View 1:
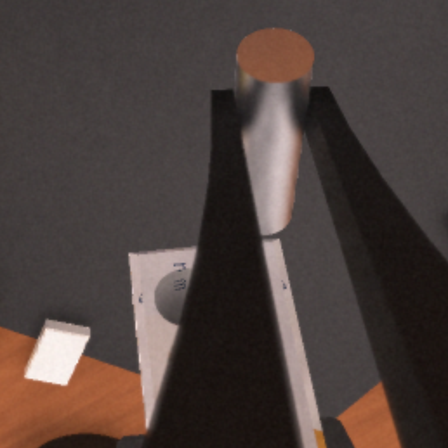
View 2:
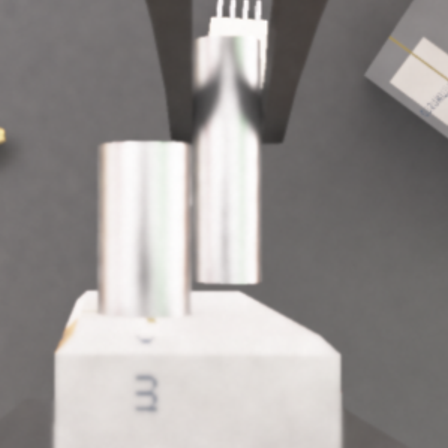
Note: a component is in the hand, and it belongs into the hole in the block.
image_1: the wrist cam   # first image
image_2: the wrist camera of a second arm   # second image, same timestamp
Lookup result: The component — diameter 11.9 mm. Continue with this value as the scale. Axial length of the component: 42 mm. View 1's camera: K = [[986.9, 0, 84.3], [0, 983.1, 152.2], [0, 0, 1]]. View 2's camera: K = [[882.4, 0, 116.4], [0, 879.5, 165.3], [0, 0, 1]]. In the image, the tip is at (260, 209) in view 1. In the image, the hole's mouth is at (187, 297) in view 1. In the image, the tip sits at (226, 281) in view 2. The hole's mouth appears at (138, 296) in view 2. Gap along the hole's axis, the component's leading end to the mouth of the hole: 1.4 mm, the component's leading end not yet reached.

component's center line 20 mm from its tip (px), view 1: (266, 142)
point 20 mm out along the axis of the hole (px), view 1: (187, 235)
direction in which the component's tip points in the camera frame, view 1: [0.08, 0.62, 0.78]
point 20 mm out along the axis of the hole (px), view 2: (138, 167)
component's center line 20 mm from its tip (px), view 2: (226, 165)
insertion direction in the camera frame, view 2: [-0.01, 1.00, -0.06]
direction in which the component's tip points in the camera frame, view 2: [-0.01, 1.00, -0.06]
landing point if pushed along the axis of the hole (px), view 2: (226, 289)
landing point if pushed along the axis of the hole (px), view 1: (259, 213)

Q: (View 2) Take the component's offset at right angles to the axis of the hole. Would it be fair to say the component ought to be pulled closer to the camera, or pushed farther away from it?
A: pulled

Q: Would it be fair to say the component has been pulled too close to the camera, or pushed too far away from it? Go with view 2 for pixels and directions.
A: pushed

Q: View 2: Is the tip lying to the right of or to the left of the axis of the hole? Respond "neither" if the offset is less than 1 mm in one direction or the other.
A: right

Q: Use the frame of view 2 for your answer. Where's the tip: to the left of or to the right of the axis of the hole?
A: right

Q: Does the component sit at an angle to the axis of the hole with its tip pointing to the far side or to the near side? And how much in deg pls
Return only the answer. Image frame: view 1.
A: far side, 0.1°
